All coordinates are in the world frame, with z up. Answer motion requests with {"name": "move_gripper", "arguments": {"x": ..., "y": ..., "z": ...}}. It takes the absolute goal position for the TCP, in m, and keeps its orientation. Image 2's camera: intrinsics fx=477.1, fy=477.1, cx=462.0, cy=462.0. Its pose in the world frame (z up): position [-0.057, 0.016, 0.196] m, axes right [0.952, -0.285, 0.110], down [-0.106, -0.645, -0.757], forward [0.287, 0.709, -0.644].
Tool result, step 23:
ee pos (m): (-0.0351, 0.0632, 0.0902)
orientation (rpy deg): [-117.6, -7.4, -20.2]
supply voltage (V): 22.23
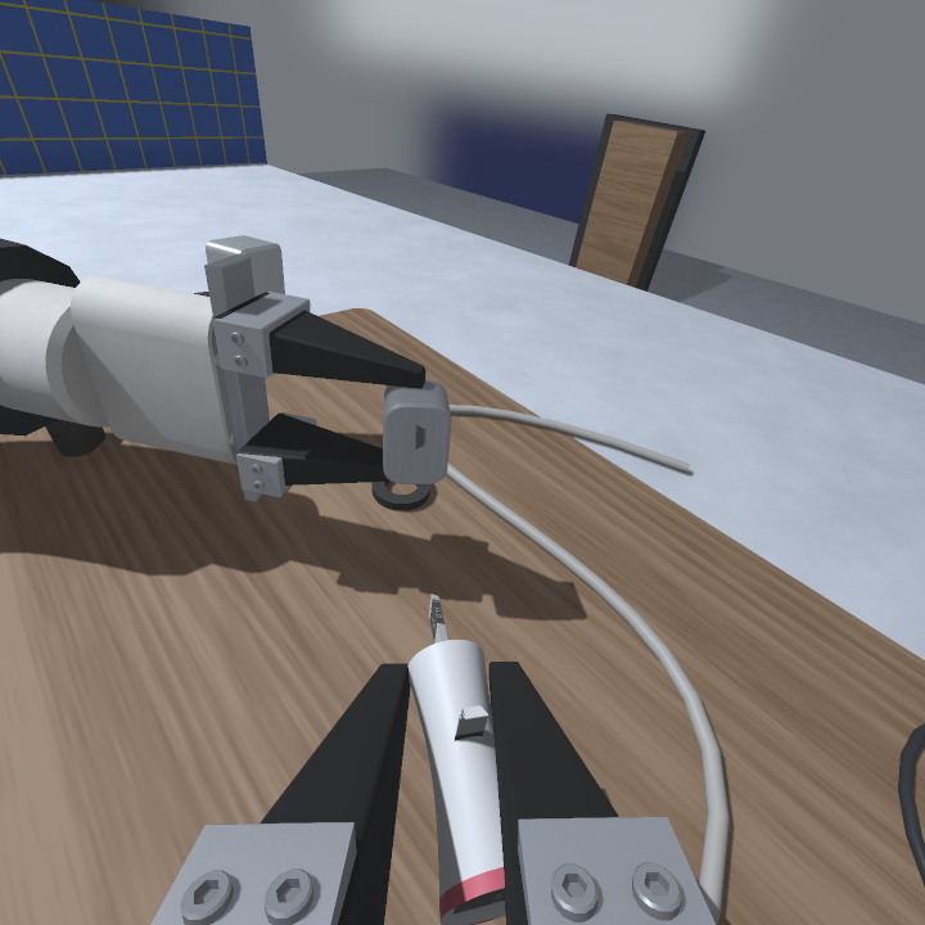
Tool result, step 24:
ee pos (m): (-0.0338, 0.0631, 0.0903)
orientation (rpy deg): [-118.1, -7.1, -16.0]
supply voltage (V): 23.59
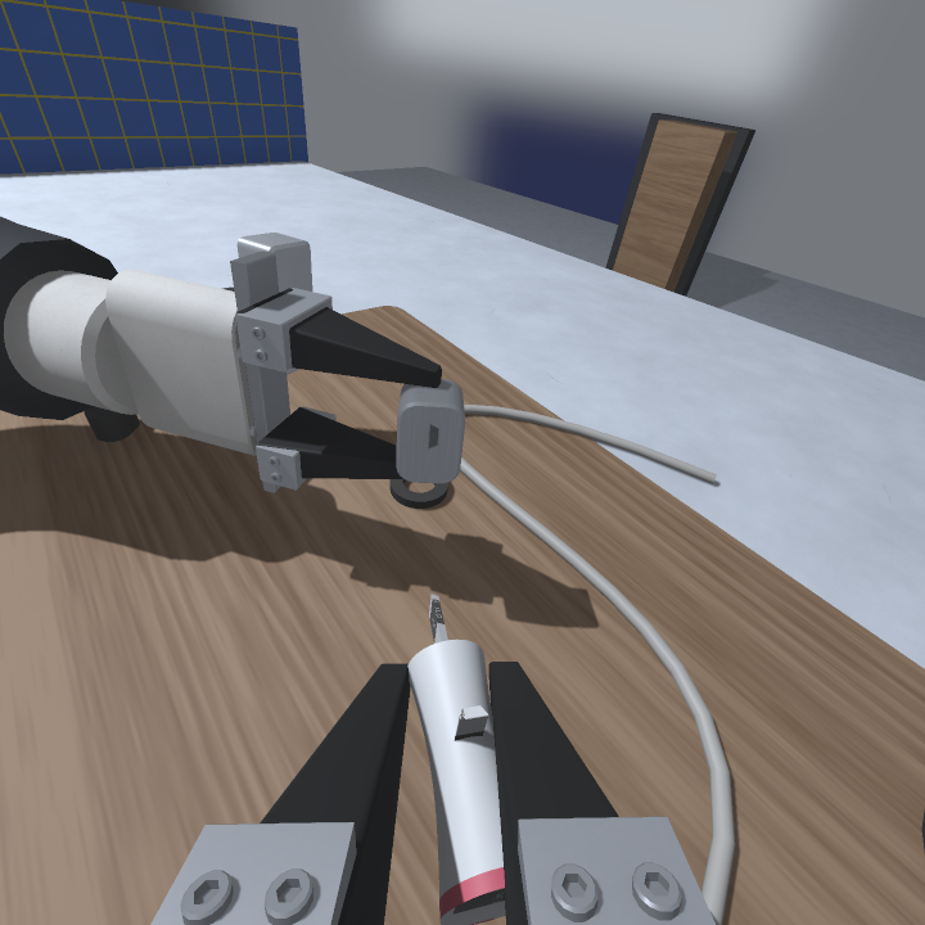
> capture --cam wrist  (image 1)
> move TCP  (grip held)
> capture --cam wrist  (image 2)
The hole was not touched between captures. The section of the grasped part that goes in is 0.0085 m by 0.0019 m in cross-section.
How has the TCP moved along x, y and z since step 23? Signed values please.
(0.0013, -0.0001, 0.0001)

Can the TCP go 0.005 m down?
{"name": "move_gripper", "arguments": {"x": -0.0338, "y": 0.0631, "z": 0.0853}}
